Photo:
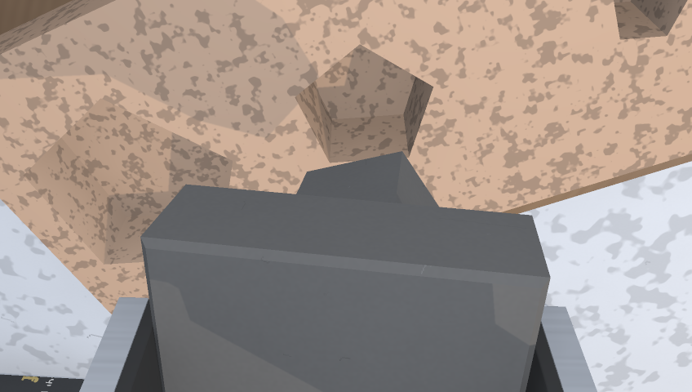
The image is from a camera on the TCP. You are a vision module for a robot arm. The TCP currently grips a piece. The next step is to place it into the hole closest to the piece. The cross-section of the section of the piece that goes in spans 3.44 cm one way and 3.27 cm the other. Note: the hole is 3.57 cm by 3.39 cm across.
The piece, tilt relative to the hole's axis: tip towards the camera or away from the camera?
Away
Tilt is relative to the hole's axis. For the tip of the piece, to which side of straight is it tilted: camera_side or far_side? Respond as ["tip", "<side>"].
["tip", "far_side"]
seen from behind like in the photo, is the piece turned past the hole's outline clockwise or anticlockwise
clockwise
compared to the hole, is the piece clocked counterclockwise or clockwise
clockwise
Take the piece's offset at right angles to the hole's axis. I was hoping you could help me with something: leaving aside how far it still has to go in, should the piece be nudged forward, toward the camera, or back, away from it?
forward
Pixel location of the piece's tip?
[371, 220]
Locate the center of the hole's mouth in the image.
[365, 111]
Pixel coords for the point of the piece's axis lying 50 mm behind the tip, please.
[338, 381]
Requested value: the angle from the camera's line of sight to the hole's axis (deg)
29°
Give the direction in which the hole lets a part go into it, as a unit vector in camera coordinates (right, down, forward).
[0.01, -0.60, 0.80]
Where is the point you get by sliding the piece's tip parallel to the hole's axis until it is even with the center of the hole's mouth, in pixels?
[368, 136]
